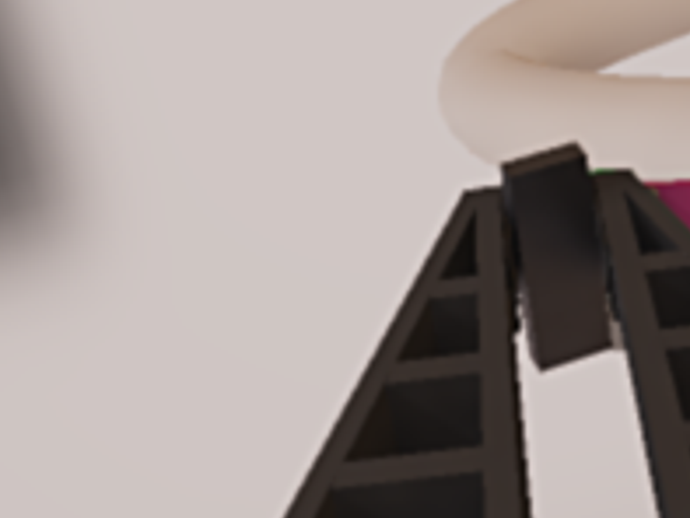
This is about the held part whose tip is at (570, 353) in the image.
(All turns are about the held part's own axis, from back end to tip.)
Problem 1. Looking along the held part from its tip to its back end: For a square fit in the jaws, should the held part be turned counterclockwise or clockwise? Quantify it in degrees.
Counterclockwise, 18°
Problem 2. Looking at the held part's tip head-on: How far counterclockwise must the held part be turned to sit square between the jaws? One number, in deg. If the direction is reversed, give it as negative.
18
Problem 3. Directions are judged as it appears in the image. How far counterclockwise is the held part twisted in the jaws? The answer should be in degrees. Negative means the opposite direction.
18
